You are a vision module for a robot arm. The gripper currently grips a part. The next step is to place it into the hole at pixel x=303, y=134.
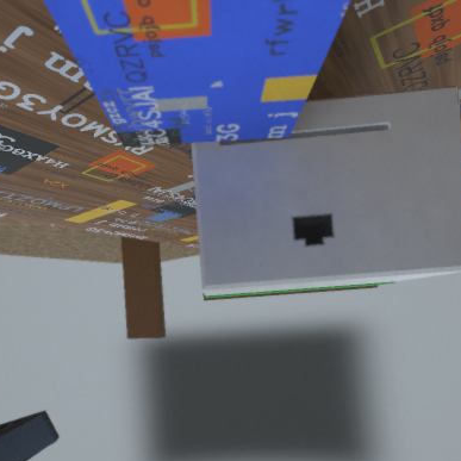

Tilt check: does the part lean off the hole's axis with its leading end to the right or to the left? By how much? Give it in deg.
0°
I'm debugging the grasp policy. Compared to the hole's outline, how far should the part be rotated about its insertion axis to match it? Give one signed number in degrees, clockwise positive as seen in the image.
-2°
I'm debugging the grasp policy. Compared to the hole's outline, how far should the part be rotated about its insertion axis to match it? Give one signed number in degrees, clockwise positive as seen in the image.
-2°
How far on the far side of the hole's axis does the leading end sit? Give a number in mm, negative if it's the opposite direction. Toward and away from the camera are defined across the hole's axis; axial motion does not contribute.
-10
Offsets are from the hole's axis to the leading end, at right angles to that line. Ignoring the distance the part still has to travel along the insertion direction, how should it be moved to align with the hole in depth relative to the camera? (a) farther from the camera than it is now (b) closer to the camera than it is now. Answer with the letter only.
a
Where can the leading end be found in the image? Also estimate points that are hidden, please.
(205, 140)
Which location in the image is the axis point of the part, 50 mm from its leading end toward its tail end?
(200, 19)
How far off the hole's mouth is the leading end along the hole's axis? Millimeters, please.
2 mm
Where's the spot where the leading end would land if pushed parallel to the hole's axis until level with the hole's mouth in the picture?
(205, 144)
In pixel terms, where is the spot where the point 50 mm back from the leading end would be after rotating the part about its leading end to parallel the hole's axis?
(200, 19)
